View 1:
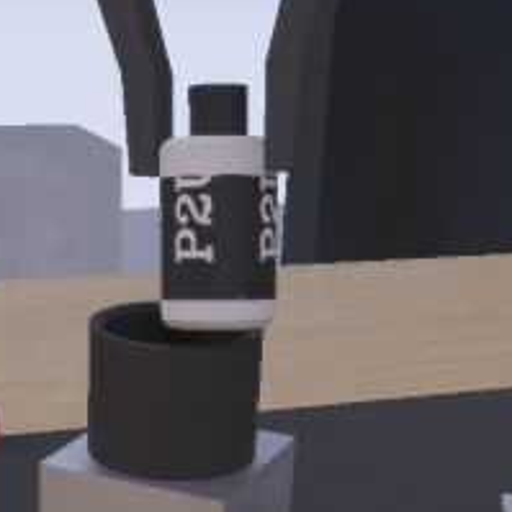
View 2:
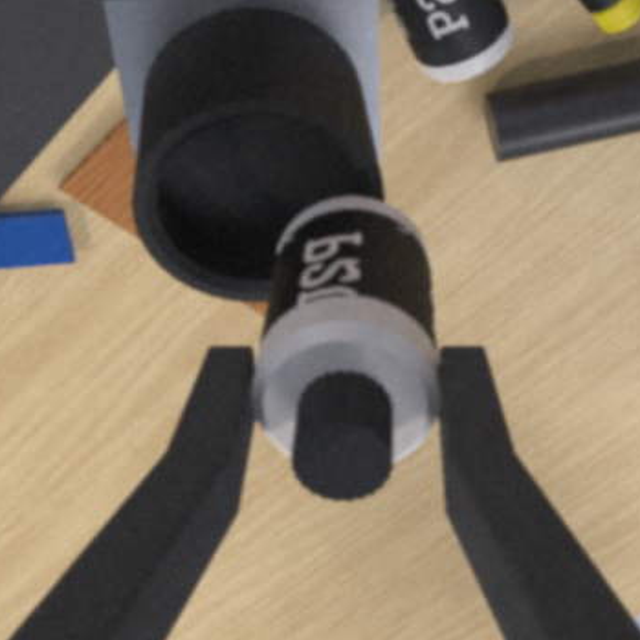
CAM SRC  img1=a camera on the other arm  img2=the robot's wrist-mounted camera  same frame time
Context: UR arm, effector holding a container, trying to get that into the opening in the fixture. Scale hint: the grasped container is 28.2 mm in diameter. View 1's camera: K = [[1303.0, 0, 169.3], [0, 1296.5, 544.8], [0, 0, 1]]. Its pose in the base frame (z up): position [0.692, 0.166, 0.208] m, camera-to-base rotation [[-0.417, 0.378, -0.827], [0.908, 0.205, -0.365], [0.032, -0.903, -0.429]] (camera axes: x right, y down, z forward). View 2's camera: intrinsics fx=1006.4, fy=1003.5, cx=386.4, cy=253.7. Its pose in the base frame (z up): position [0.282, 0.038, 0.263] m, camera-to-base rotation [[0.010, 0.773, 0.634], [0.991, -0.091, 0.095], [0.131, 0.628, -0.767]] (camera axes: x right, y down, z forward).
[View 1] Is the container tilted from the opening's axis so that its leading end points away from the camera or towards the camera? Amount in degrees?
towards, 12.2 degrees
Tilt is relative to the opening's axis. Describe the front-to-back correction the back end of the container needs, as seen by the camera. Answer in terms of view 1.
Leaning toward the camera
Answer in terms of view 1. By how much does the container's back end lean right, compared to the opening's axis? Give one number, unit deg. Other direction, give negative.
-2.8
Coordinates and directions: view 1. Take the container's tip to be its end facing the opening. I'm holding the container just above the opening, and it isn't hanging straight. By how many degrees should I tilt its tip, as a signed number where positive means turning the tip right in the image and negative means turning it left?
-2.8°
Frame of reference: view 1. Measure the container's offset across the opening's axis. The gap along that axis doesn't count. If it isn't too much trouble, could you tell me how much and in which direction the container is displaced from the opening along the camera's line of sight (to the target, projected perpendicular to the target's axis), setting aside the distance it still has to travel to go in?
15.9 mm toward the camera
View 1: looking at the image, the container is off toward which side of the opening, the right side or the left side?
the right side
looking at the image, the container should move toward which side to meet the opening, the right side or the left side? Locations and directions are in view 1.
the left side
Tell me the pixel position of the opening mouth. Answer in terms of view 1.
[176, 323]
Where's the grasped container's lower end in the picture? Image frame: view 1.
[218, 325]
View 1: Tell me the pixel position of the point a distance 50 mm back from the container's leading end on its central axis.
[218, 113]
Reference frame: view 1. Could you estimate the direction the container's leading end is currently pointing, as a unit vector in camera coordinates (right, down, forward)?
[0.01, 0.97, 0.23]
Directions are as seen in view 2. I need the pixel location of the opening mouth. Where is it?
[260, 209]
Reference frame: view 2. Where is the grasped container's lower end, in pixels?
[353, 260]
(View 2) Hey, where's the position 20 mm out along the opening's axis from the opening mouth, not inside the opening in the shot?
[265, 281]
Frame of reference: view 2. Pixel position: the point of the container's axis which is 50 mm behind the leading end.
[343, 434]
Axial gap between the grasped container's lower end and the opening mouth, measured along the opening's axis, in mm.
4.2 mm
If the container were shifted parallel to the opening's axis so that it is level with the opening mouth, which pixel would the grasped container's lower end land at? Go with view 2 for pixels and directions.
[351, 246]
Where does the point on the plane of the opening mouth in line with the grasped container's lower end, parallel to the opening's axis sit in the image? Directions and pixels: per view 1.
[218, 342]
